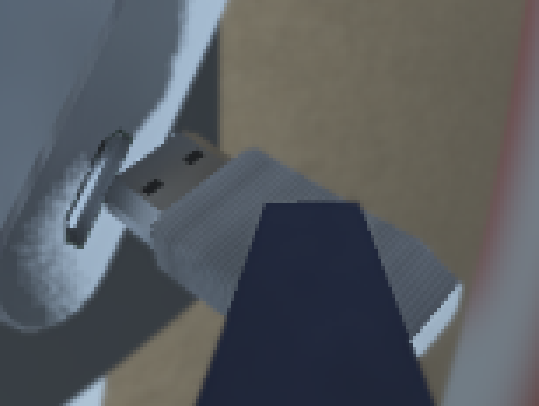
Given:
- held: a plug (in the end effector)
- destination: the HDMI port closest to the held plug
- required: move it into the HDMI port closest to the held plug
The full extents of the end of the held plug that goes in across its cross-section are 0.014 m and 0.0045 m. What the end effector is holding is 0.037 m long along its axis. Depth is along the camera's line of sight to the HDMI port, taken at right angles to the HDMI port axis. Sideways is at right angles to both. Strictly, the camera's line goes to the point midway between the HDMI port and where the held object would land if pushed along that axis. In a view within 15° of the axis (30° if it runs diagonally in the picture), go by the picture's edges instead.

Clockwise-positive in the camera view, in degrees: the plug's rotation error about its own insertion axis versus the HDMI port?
30°

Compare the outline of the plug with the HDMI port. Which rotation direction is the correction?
Counterclockwise

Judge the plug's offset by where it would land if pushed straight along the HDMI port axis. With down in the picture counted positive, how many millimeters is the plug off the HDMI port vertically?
-5 mm

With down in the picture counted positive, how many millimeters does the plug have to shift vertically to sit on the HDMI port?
5 mm

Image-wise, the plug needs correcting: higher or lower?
Lower

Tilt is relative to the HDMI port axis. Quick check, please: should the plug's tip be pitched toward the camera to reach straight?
Yes

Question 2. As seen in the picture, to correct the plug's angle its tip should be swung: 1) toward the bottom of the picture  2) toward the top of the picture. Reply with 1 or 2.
1

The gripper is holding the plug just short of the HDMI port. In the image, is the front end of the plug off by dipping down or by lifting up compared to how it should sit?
up

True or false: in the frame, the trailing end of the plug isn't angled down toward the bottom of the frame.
False

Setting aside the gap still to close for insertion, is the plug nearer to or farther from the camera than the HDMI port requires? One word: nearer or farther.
farther

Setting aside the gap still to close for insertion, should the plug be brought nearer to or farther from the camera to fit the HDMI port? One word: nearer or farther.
nearer
